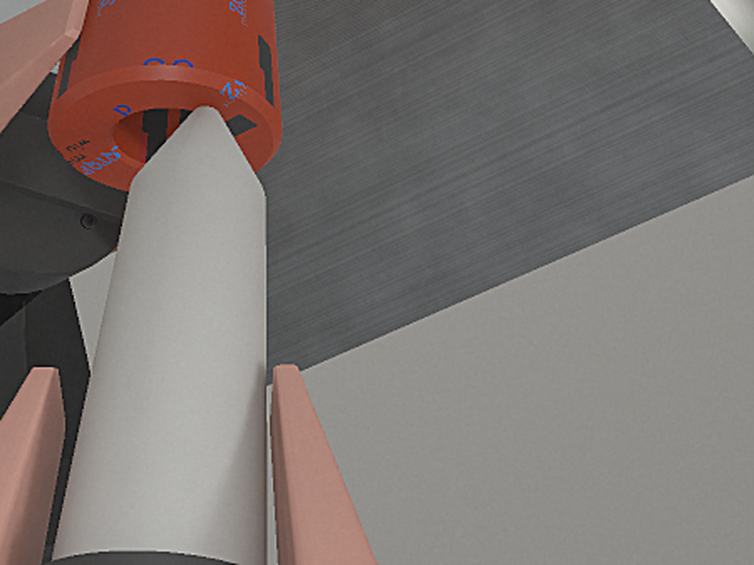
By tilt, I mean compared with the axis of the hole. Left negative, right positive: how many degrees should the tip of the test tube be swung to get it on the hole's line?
-4°
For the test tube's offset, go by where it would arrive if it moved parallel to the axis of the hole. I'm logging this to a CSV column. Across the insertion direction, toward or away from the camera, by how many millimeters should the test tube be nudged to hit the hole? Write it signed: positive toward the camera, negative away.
-13.3
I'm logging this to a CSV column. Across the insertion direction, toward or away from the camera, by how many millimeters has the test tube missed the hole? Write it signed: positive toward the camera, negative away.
13.3
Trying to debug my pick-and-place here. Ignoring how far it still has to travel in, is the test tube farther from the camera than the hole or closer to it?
Closer
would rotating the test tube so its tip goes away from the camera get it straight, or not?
no
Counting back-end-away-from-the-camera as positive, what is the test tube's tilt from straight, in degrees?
-13 degrees
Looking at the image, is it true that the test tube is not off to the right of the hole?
No
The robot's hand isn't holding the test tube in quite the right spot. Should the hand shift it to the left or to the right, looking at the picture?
It should shift it to the left.
